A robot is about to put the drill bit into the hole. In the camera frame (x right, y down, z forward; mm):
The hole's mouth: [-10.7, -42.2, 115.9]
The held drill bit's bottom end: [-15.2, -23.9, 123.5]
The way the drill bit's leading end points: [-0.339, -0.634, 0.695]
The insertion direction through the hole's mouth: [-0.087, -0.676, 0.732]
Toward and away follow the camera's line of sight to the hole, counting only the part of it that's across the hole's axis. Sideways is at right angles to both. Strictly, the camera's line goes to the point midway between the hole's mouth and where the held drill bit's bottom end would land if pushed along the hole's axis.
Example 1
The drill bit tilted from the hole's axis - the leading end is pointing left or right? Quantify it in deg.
15° left
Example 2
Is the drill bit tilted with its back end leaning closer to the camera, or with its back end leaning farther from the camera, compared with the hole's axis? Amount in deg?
1° closer
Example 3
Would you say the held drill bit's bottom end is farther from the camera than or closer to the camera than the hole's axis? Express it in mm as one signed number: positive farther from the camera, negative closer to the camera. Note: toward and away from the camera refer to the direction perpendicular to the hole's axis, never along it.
18.8
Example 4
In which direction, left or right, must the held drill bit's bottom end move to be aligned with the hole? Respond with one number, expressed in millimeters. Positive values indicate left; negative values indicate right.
-4.1
